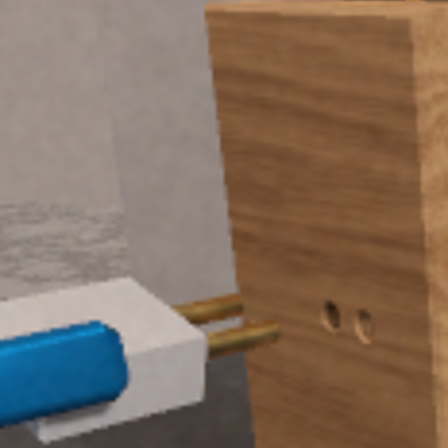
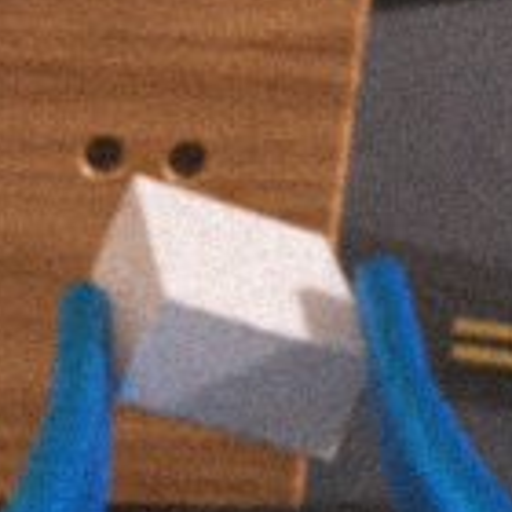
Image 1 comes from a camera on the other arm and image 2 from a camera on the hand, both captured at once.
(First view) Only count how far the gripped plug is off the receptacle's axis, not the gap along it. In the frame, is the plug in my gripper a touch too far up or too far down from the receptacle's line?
up
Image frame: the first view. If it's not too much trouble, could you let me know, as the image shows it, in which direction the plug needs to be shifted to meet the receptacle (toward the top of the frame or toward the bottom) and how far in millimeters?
Toward the bottom of the frame, 3 mm
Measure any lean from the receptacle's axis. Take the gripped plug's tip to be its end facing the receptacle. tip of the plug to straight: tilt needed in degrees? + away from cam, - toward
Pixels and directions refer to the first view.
-3°
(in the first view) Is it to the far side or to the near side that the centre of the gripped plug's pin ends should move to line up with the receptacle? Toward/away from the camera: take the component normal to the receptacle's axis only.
Far side
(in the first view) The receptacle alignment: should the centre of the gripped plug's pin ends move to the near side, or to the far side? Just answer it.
Far side
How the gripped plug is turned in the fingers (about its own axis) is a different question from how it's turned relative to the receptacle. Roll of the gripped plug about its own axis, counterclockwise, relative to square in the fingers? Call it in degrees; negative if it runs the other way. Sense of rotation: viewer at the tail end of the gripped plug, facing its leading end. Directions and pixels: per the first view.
-27
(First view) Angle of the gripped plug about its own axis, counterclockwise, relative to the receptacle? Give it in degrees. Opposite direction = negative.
-17
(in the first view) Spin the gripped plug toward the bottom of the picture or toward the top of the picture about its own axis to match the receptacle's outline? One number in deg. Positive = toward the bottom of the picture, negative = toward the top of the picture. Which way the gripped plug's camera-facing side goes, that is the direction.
-17
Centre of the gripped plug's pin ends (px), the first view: (254,317)
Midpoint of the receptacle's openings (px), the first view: (347,321)
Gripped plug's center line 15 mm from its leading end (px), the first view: (155,340)
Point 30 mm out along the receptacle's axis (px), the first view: (157,366)
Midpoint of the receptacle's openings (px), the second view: (145,160)
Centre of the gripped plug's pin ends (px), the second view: (189,190)
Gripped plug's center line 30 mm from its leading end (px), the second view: (238,346)
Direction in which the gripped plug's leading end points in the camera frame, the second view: [-0.24, -0.30, 0.92]
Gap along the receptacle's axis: 17 mm
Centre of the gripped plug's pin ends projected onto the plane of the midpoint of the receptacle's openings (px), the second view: (177,122)
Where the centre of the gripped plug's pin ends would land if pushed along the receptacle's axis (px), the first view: (356,295)
